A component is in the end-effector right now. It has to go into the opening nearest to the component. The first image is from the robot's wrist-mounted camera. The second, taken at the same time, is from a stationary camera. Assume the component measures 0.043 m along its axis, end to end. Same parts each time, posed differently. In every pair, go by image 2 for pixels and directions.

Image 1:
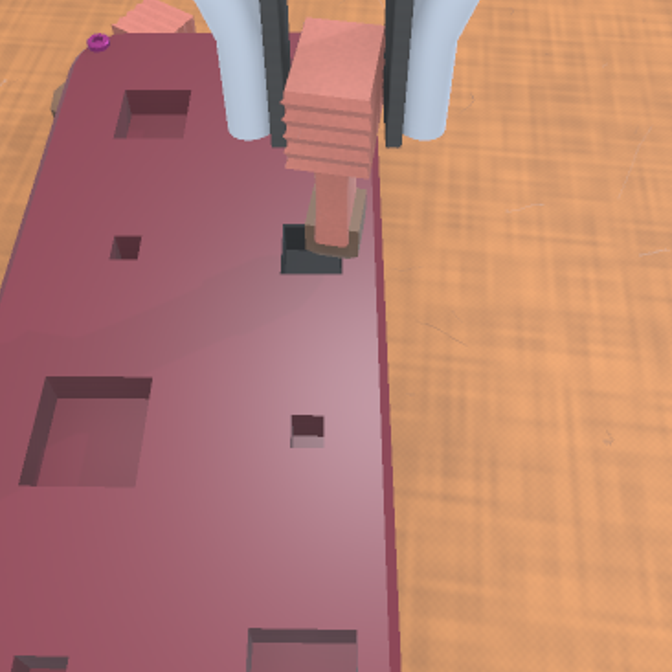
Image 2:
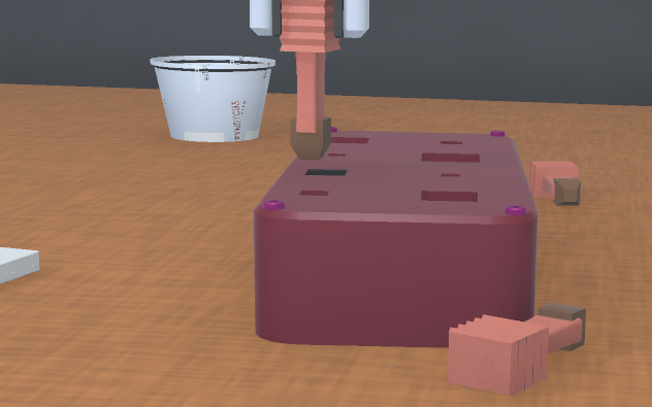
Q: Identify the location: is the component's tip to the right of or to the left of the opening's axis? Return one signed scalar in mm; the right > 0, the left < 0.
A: -4
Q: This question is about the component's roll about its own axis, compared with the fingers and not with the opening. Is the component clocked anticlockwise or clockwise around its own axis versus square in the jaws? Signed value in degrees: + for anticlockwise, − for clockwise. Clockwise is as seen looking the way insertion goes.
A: -9
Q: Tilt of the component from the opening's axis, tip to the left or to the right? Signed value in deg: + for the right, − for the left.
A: 0
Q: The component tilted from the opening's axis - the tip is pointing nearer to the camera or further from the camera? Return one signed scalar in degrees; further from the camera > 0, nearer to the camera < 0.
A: 0
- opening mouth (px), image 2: [326, 172]
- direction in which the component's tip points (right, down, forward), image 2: [-0.02, 0.97, 0.24]
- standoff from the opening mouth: 3 mm

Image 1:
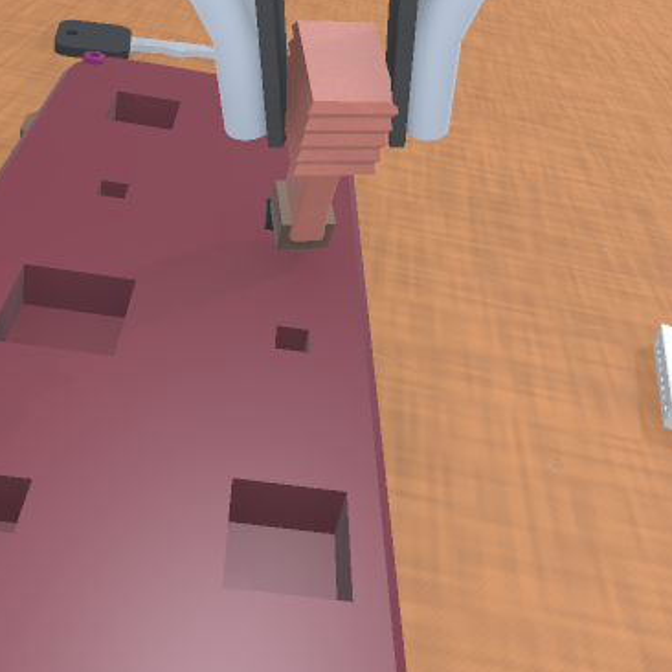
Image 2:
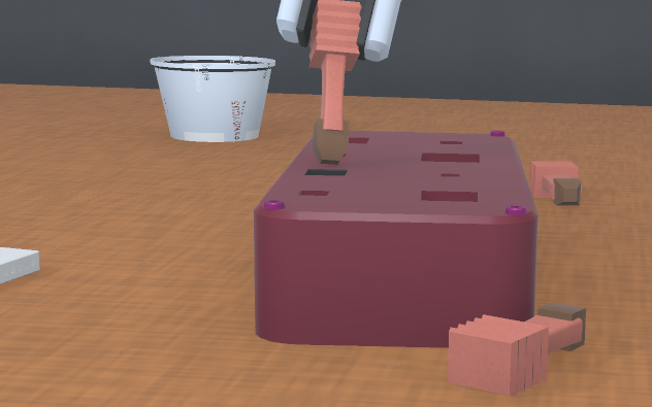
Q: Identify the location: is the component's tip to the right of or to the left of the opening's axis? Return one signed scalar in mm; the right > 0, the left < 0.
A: +1
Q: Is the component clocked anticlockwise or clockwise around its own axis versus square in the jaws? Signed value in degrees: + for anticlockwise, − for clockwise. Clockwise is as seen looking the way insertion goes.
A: +10
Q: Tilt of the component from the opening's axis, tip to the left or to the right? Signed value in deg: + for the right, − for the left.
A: -2
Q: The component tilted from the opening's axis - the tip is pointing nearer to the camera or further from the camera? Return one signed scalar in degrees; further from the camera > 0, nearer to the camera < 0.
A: -22
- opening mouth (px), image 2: [326, 172]
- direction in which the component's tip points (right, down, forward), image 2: [-0.02, 0.99, -0.14]
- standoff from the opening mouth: 1 mm

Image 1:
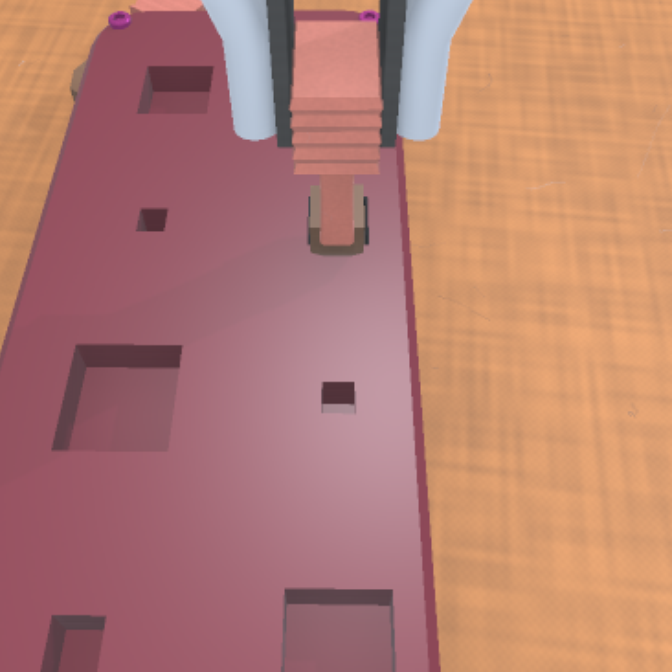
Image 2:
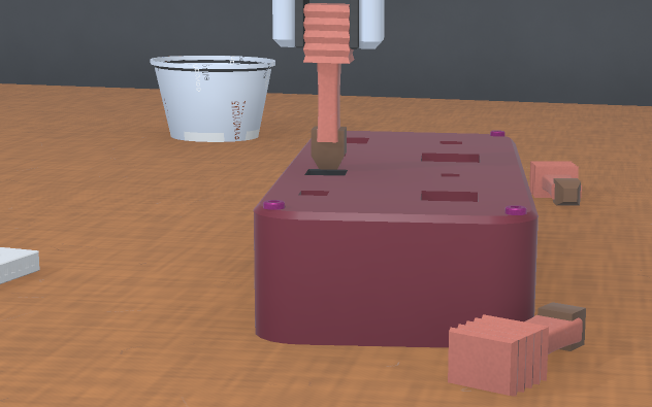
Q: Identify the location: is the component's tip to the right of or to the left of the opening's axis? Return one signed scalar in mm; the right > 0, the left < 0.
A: +1
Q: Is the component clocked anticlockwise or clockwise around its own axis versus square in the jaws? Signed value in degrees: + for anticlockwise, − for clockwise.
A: 0
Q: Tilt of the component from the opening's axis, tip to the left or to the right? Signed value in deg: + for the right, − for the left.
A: 0
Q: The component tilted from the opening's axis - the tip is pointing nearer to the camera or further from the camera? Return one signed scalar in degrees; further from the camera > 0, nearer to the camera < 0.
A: 0
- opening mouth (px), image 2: [326, 172]
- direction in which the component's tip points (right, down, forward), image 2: [-0.03, 0.97, 0.24]
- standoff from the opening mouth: 0 mm

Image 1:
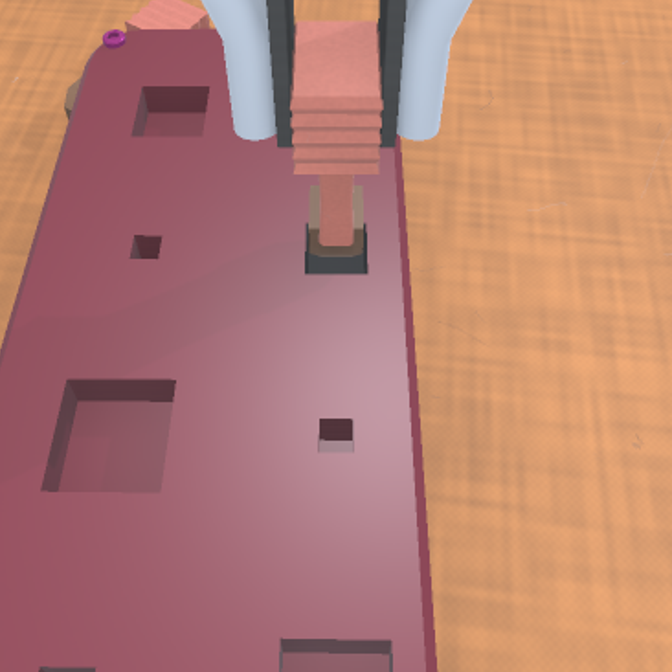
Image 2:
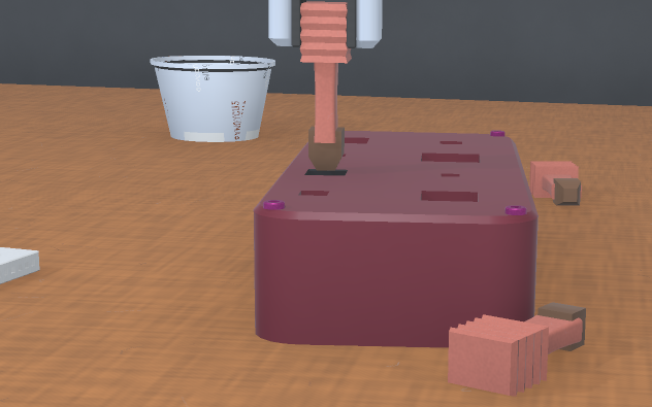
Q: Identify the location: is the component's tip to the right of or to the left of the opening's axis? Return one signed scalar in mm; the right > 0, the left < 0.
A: 0
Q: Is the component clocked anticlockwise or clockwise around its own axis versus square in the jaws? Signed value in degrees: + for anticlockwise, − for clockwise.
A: 0
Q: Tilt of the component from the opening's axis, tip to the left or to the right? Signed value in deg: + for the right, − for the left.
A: 0
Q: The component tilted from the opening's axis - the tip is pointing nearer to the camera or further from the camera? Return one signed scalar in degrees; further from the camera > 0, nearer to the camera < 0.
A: 0
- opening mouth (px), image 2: [326, 172]
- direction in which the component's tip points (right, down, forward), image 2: [-0.02, 0.97, 0.24]
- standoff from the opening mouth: 1 mm
